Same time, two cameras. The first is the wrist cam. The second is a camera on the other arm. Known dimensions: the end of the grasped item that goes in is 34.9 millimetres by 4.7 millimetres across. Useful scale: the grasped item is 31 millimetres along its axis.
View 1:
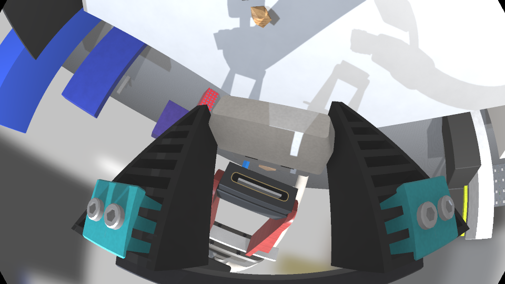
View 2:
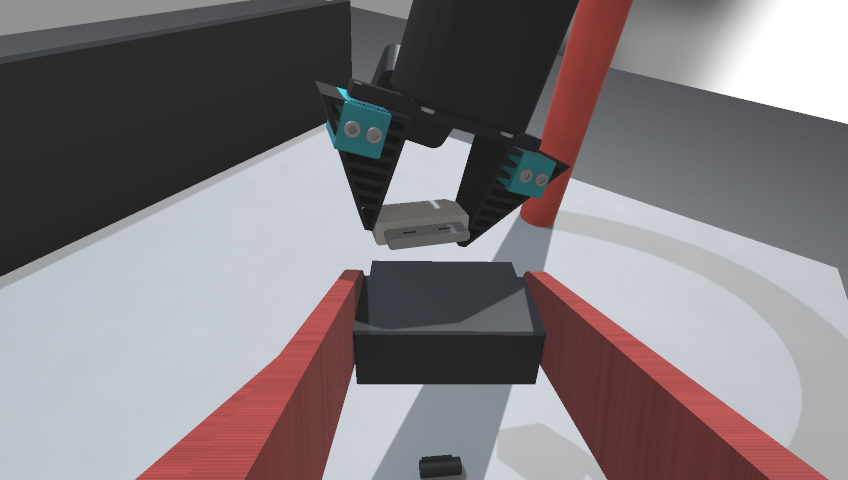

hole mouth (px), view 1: (260, 187)
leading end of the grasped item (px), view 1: (270, 162)
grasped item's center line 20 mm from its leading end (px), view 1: (270, 134)
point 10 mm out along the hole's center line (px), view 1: (264, 182)
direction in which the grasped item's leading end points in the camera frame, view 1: [0.09, 0.57, 0.82]
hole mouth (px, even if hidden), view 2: (441, 280)
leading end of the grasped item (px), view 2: (430, 240)
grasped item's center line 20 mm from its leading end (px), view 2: (417, 220)
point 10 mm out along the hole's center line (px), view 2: (439, 265)
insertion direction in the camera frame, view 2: [0.01, 0.48, -0.88]
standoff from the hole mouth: 32 mm
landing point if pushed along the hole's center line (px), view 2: (433, 285)
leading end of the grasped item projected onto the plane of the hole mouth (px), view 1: (257, 182)
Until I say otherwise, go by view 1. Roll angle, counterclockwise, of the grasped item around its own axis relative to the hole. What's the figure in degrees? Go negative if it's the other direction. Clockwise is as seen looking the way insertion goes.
0.1
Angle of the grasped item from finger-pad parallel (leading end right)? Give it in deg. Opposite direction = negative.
0.0
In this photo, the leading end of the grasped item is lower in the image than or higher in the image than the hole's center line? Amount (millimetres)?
3 mm higher
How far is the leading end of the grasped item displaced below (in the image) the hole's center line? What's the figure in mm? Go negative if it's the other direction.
-3
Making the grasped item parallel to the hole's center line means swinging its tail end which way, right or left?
right
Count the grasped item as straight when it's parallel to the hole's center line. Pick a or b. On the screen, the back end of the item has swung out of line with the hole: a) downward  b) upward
b
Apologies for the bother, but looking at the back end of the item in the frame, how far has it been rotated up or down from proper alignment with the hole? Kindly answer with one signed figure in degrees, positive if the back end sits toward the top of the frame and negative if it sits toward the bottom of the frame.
+5.9°
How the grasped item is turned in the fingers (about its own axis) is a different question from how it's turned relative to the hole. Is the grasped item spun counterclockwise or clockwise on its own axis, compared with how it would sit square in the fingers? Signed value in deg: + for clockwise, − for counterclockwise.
17.6
